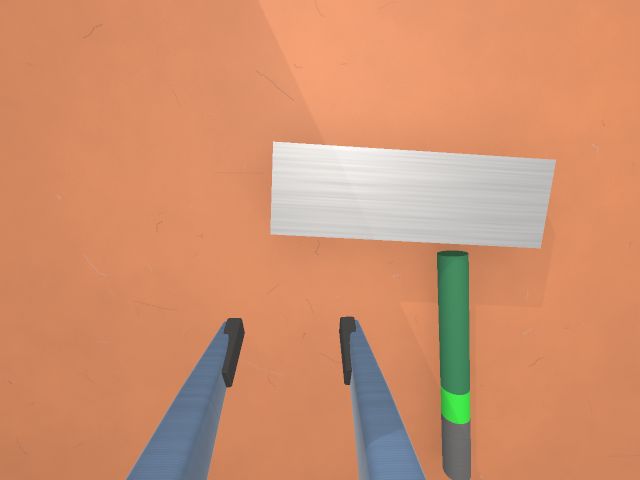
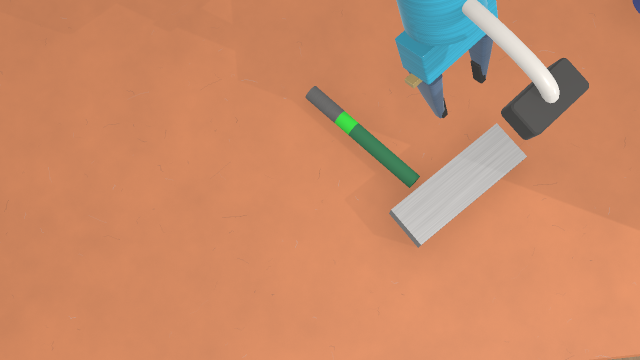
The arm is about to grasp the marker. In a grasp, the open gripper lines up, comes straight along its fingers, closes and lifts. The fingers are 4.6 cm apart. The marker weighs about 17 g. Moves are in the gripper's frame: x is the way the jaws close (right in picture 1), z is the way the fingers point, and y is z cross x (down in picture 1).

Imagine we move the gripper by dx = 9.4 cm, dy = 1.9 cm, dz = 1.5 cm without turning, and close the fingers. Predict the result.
It's held firmly, and lifts cleanly.

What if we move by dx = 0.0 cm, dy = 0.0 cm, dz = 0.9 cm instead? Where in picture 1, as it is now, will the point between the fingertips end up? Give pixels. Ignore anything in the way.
(292, 310)

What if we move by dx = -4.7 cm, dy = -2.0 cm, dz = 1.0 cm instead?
(191, 280)

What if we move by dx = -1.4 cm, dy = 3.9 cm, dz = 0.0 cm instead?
(270, 371)
